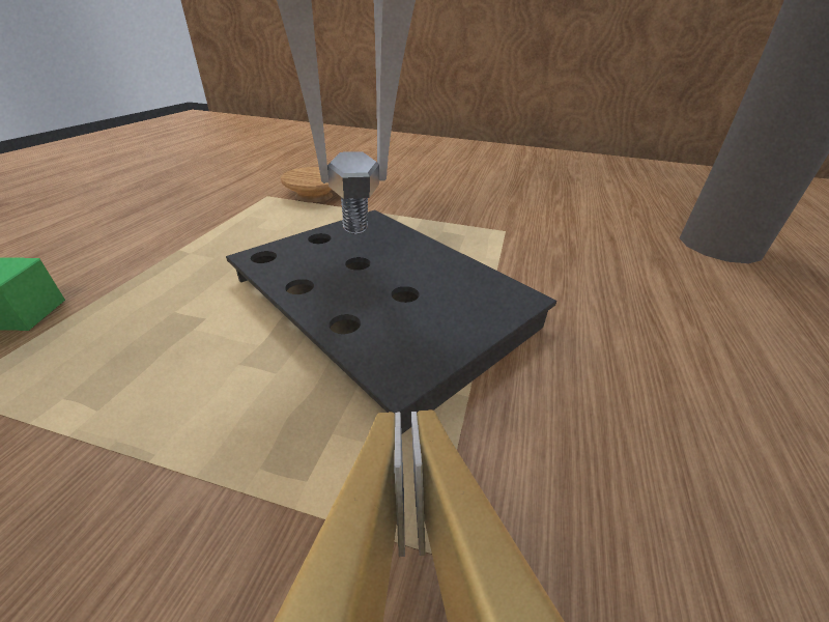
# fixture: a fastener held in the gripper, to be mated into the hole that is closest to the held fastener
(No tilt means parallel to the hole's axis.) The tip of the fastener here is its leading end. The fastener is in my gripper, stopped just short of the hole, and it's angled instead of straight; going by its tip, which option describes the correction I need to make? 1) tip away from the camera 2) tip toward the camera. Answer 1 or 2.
2

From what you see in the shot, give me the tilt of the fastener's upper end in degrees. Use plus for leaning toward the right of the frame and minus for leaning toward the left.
1.5°

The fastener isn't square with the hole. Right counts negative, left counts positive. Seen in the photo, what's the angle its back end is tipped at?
-1.5°

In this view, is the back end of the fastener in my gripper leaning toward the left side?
No
